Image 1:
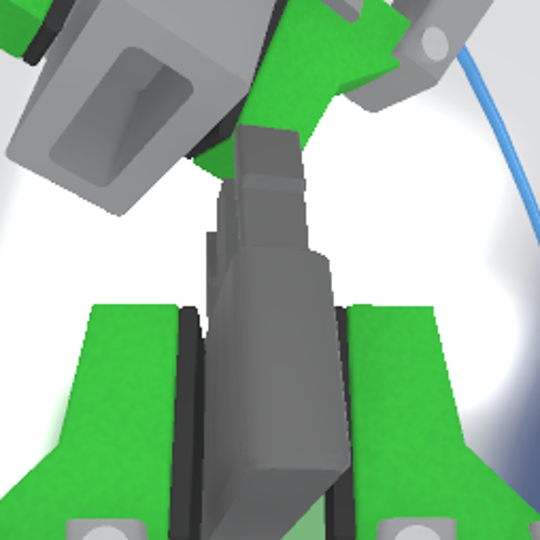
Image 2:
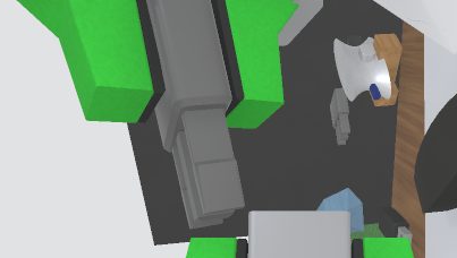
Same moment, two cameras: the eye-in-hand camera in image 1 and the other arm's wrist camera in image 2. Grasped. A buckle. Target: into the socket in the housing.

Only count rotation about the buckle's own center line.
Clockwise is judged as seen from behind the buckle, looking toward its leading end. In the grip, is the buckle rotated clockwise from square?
Yes
